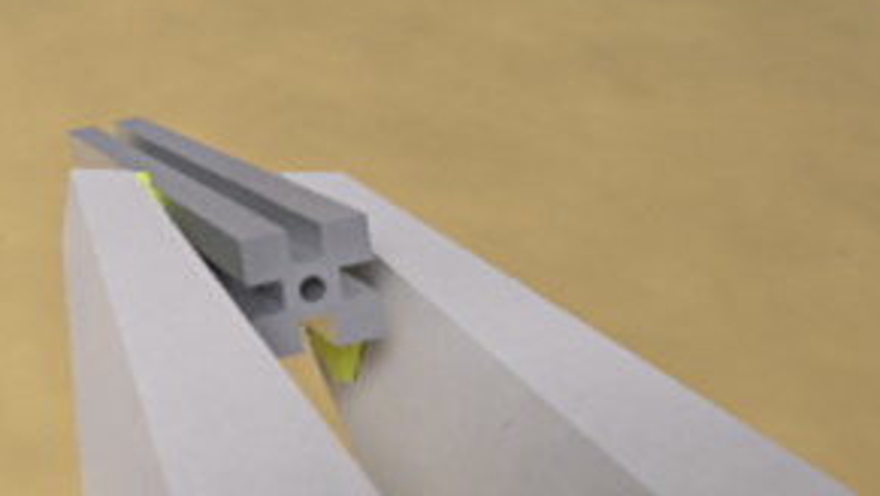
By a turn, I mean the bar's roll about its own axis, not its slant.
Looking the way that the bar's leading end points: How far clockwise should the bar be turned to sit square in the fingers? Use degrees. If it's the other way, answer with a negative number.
+13
